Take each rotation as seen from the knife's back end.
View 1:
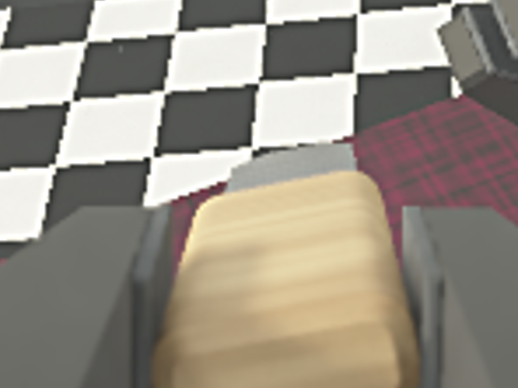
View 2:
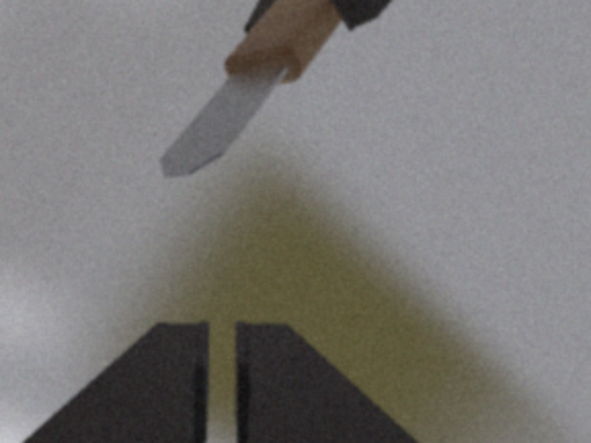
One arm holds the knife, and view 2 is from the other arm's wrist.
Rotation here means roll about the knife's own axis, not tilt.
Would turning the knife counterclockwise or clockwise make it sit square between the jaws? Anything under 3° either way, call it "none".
clockwise

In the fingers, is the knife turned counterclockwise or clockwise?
counterclockwise
